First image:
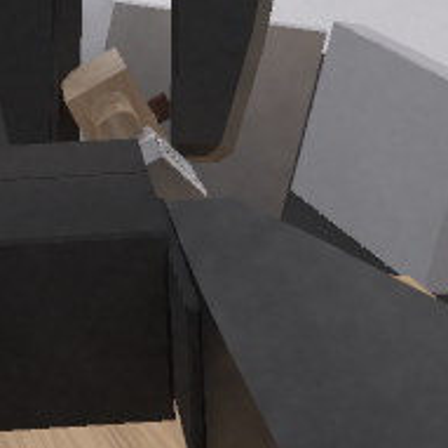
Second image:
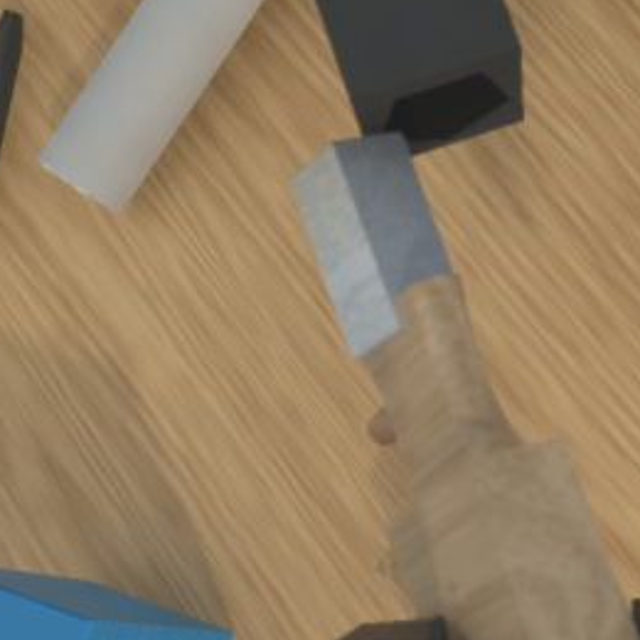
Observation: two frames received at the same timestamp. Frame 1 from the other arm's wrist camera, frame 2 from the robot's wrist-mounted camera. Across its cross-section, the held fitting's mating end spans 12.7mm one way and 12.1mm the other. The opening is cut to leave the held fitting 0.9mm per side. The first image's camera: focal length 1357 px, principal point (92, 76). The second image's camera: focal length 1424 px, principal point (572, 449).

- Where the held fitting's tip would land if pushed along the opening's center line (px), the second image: (344, 143)
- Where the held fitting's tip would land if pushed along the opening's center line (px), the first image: (157, 209)
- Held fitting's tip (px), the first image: (156, 205)
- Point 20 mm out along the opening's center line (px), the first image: (67, 178)
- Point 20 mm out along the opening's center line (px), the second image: (505, 284)
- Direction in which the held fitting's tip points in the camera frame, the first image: [0.05, 0.13, -0.99]
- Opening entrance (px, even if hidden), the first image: (69, 215)
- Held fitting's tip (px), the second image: (350, 160)
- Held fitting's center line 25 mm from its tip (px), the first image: (139, 165)
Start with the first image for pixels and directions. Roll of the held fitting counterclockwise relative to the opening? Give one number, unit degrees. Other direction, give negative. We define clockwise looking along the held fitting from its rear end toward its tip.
-26
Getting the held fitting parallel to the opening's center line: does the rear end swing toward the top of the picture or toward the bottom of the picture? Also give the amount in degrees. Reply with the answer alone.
1 degree up
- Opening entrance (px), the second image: (443, 111)
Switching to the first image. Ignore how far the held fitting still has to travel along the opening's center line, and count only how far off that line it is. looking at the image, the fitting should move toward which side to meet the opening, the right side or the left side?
the left side
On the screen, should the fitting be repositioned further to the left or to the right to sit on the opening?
It should be repositioned further to the left.
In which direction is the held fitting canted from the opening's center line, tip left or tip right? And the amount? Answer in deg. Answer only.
1 degree right
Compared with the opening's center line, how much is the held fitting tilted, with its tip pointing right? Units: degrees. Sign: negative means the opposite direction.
1
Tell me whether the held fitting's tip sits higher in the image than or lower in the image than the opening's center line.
Higher
